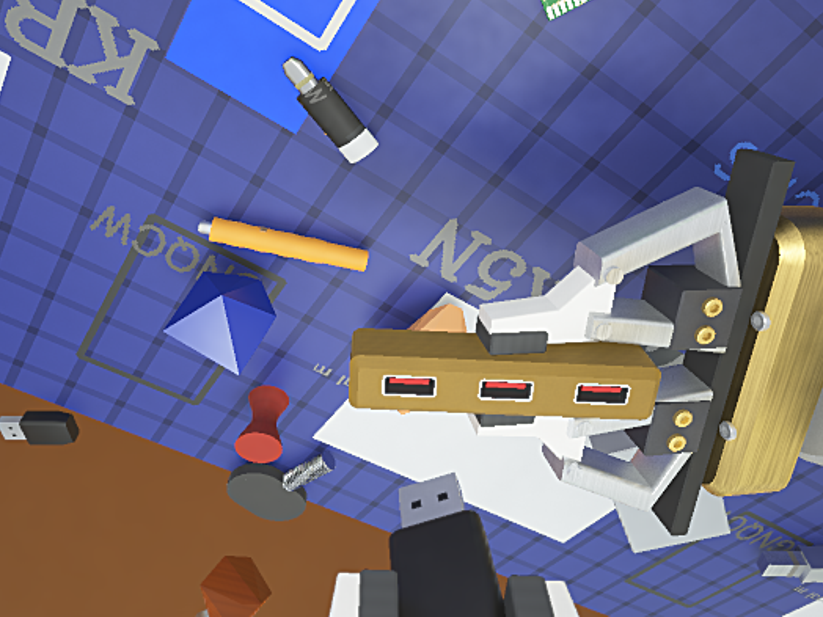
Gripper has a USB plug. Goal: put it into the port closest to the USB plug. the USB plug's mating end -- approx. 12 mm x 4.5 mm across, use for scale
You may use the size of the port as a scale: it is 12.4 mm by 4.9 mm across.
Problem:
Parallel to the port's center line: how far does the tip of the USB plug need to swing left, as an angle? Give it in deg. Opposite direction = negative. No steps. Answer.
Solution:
-2

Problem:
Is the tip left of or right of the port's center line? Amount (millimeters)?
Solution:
Right, 2 mm

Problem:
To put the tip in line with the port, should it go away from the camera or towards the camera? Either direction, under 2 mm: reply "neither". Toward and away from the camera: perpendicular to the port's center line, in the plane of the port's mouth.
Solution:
Towards

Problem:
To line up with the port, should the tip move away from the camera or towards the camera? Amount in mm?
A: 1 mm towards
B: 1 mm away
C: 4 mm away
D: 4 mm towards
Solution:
D

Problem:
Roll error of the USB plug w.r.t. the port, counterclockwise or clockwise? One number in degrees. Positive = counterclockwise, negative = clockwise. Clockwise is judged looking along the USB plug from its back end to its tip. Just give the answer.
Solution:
21

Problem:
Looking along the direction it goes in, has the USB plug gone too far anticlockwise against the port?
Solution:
Yes
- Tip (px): (429, 487)
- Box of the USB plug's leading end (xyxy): [397, 470, 461, 504]
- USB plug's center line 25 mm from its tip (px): (447, 599)
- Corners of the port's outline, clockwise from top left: (384, 376), (435, 378), (433, 395), (383, 393)
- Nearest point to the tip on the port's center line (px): (416, 473)
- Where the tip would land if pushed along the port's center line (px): (420, 398)
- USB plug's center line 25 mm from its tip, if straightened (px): (441, 599)
